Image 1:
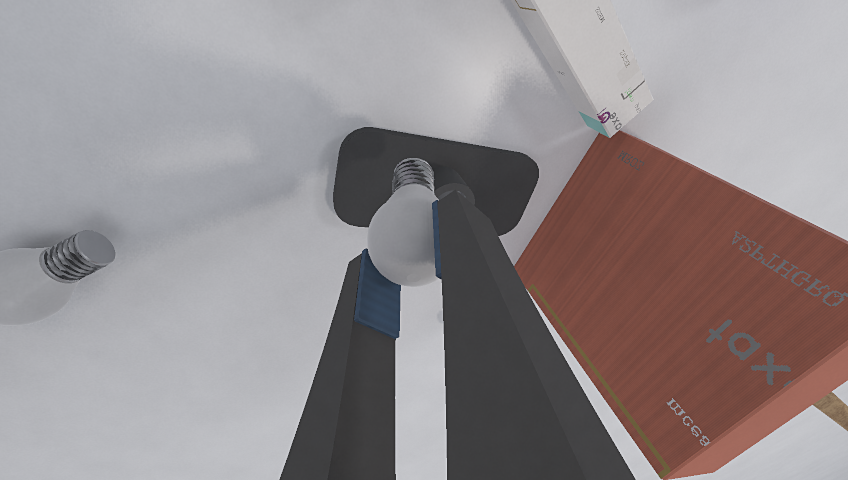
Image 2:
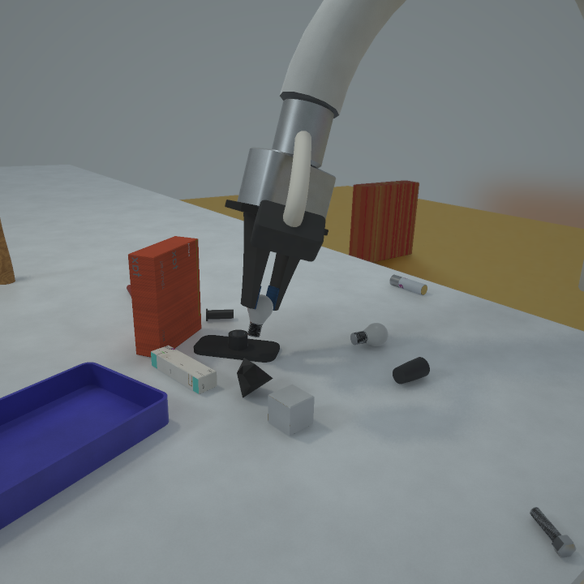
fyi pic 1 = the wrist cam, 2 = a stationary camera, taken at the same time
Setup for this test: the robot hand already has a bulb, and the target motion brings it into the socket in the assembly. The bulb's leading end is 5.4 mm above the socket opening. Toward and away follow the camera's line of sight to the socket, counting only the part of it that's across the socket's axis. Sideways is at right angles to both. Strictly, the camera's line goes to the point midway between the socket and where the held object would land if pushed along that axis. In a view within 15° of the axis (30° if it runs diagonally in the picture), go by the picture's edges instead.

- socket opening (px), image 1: (450, 206)
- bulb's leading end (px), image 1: (413, 173)
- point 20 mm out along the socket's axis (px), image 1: (471, 240)
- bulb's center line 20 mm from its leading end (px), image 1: (413, 222)
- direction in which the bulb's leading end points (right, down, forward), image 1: [-0.01, -0.75, 0.66]
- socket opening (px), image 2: (238, 333)
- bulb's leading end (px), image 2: (253, 335)
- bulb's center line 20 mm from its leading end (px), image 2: (258, 313)
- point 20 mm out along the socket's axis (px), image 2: (237, 313)
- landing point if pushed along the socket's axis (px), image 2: (253, 341)
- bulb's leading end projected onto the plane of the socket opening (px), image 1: (409, 165)
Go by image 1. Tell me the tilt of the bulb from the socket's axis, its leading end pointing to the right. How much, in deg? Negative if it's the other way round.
+18
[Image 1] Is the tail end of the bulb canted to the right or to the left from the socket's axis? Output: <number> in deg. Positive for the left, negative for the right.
+18
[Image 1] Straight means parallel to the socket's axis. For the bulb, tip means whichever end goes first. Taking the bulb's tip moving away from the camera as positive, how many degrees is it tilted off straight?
-5°
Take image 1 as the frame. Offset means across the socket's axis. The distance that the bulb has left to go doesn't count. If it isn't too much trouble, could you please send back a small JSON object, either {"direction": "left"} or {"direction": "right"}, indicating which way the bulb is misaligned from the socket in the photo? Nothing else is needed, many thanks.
{"direction": "left"}
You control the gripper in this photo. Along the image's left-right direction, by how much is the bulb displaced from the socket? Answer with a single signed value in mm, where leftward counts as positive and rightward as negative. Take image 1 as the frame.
+5 mm
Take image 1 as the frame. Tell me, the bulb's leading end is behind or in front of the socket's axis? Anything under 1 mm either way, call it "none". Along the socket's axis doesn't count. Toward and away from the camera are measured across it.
in front
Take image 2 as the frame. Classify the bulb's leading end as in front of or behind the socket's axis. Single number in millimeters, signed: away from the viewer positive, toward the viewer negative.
-17
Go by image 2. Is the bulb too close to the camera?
Yes.
